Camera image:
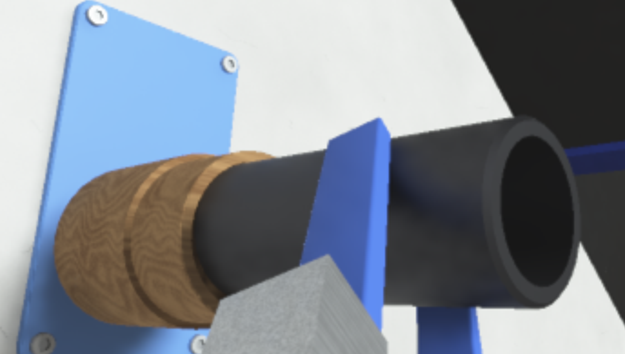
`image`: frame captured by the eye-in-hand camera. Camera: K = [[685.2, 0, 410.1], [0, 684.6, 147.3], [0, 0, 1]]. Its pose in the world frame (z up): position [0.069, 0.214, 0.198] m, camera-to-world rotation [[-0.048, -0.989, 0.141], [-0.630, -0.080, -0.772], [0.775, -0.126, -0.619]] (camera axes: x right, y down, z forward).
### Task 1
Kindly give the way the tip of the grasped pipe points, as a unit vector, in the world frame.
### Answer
[0.00, 0.00, -1.00]
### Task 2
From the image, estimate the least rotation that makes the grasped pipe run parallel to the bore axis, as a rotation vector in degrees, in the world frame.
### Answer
[0, 0, 0]
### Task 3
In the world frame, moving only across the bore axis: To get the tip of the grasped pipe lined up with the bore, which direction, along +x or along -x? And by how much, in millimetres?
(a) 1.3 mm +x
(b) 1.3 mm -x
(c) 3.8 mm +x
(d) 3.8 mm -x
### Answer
b
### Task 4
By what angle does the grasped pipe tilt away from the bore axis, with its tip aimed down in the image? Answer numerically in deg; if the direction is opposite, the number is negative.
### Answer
0
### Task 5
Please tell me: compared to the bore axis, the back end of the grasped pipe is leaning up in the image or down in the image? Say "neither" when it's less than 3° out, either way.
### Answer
neither
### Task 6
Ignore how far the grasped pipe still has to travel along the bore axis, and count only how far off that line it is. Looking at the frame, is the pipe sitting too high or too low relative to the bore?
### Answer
Too high
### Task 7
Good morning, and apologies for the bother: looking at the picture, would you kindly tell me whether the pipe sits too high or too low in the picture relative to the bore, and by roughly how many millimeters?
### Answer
Too high, by 1.3 mm
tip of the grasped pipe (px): (254, 231)
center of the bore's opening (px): (256, 236)
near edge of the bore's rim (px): (191, 241)
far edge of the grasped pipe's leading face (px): (305, 227)
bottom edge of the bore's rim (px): (260, 311)
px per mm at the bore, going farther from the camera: 3.0
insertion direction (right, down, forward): [-0.77, 0.13, 0.62]
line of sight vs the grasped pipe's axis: 38°
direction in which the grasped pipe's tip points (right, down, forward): [-0.78, 0.12, 0.62]
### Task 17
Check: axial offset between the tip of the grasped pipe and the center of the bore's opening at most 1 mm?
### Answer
yes
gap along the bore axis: 0.2 mm
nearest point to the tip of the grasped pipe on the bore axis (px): (257, 236)
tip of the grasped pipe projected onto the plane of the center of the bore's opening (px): (254, 231)
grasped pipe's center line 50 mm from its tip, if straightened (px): (397, 219)
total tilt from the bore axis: 0°
